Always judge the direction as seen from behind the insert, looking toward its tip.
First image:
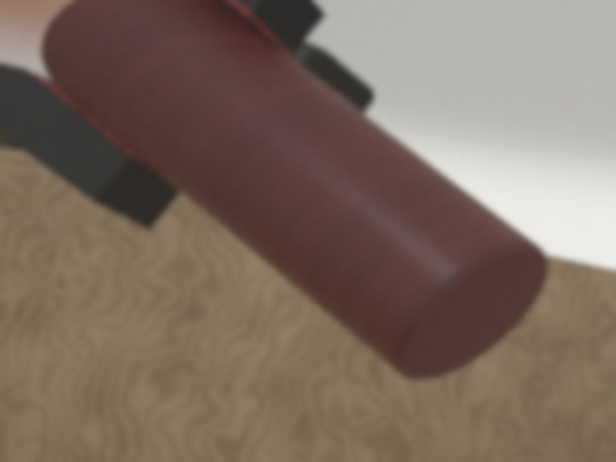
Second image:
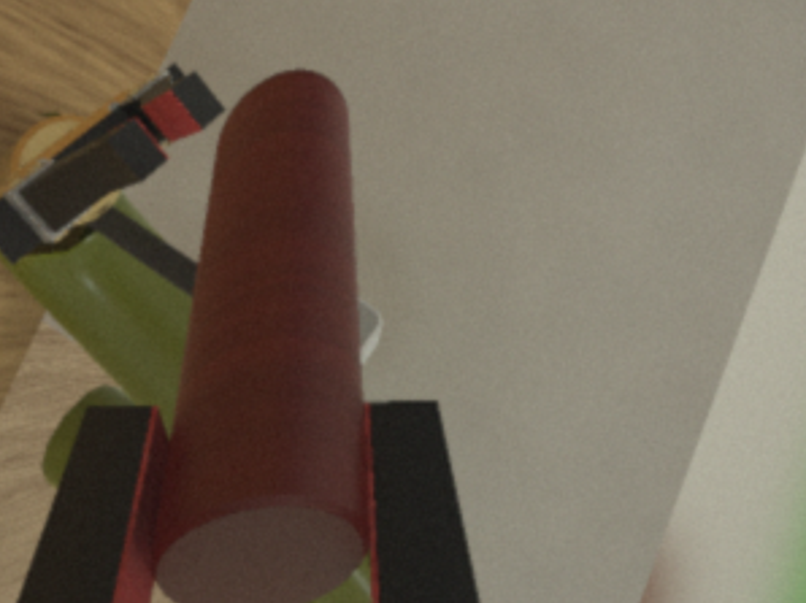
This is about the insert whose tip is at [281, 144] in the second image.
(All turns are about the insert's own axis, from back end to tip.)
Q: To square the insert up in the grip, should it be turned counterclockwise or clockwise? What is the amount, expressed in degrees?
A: 22° counterclockwise
